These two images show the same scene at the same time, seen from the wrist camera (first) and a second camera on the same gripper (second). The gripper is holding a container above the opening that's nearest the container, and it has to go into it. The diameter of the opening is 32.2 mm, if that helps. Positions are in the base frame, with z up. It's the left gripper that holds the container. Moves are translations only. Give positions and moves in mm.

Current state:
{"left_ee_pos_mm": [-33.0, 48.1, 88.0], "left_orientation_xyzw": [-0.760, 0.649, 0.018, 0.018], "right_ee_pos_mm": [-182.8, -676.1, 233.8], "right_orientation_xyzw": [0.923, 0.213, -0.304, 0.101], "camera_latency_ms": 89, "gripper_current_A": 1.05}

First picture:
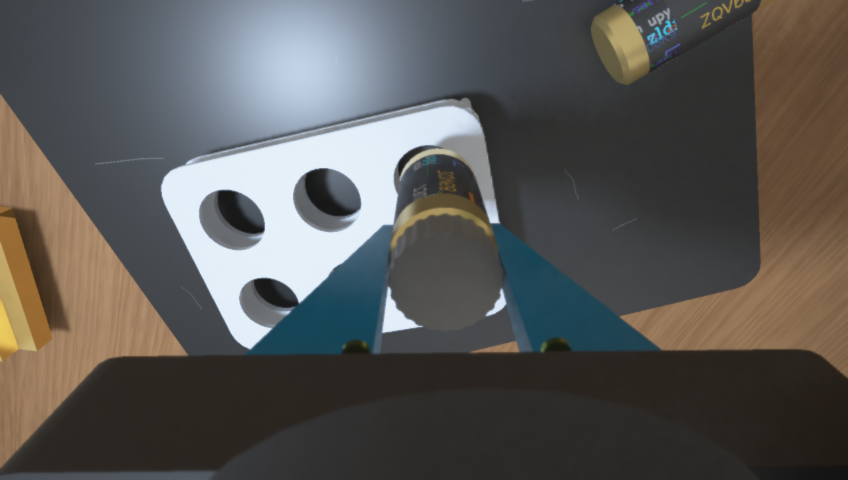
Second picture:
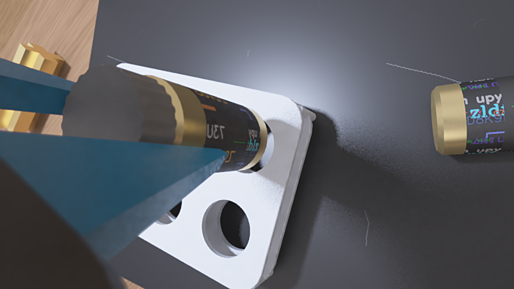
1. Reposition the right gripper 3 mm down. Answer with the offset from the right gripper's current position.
[0.0, 0.0, -3.0]
